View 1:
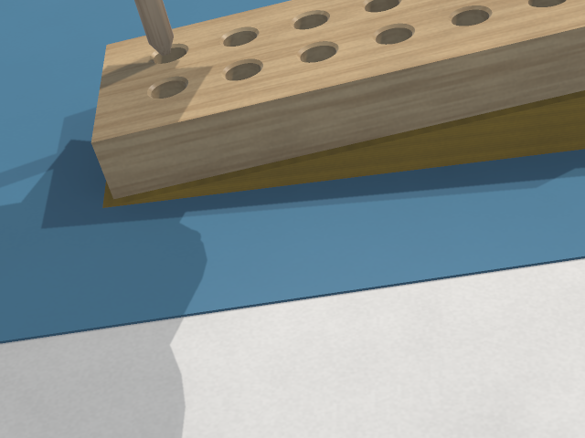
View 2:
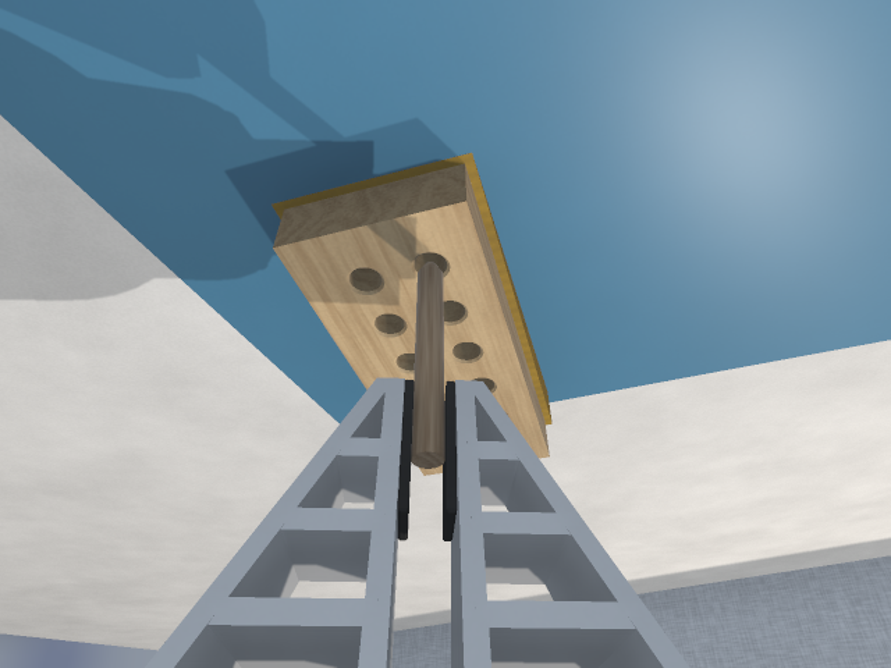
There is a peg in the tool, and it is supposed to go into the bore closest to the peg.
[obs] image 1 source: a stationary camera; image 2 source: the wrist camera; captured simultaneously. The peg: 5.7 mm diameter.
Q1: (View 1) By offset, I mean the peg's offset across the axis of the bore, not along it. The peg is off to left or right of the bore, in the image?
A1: Left
